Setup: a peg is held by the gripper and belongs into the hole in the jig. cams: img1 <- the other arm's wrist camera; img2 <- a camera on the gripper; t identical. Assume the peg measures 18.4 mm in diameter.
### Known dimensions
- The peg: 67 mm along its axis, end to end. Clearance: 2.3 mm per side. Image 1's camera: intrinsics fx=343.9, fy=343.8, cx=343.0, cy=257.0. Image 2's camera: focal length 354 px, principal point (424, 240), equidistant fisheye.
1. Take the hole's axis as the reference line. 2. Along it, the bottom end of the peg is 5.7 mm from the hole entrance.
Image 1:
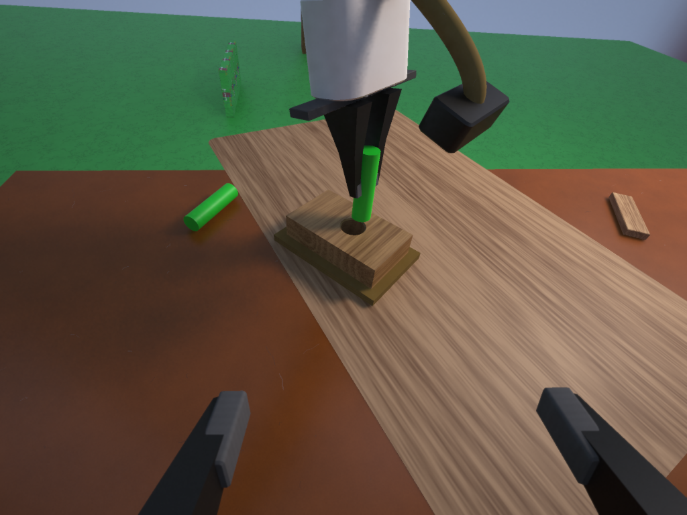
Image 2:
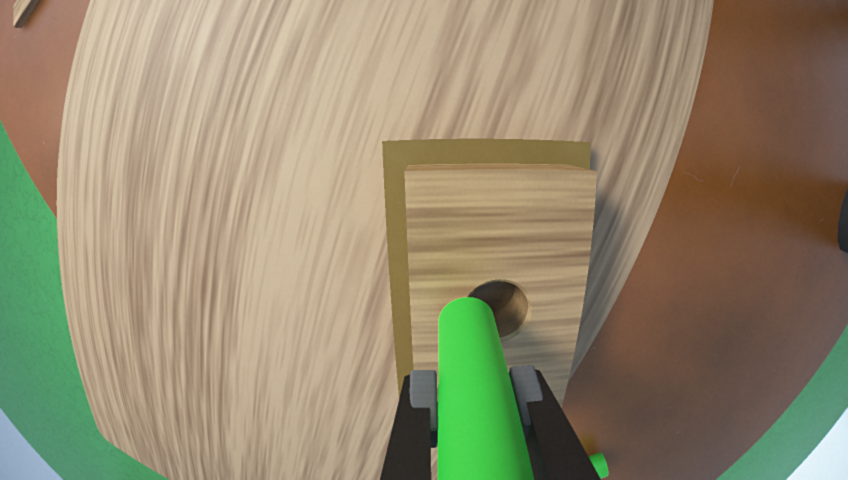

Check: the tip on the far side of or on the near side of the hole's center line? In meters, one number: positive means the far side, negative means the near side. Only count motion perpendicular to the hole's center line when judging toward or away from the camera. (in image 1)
0.010

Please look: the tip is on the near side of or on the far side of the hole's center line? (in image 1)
far side

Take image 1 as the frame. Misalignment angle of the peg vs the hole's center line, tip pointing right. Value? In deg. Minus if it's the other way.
0

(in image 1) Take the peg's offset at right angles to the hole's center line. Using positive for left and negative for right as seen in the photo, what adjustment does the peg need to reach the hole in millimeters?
+6 mm

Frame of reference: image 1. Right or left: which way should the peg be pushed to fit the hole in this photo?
It should be pushed to the left.

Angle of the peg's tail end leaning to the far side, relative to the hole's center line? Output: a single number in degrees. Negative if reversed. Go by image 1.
3
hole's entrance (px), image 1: (352, 226)
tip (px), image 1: (361, 216)
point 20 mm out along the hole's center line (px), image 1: (355, 209)
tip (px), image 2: (466, 321)
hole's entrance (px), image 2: (497, 312)
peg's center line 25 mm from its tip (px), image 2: (472, 369)
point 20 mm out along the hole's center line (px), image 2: (509, 344)
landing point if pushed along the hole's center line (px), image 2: (464, 313)
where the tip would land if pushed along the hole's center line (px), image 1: (360, 221)

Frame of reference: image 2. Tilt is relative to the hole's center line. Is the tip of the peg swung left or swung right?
It's swung right.

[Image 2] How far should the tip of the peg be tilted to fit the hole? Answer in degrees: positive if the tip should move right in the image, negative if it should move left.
-2°
